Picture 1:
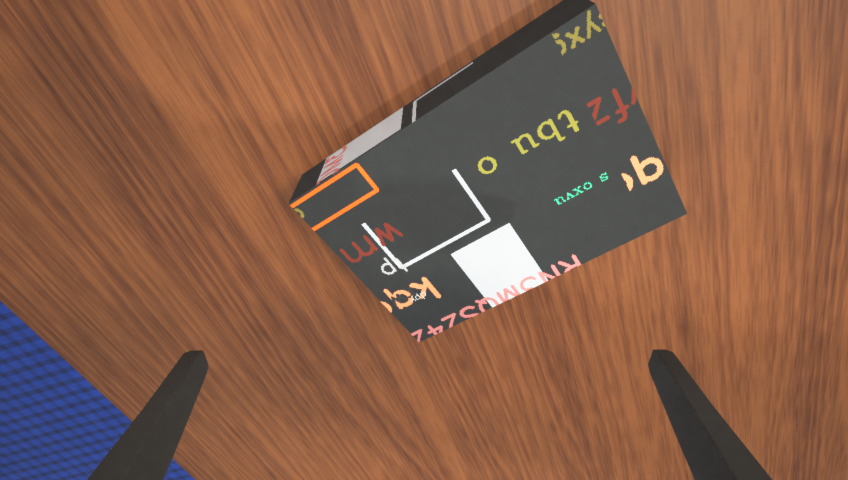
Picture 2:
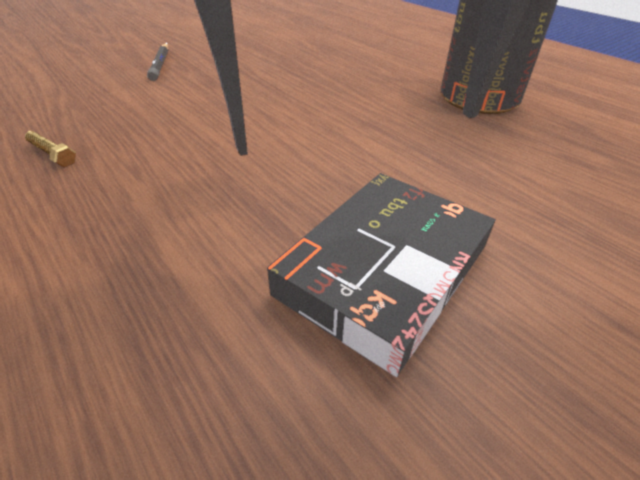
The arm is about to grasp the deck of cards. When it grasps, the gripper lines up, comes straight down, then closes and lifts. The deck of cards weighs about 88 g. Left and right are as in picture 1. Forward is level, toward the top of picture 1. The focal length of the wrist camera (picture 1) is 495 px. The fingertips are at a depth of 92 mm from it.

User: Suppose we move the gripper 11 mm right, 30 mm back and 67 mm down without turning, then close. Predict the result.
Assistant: It slips out as the fingers close.
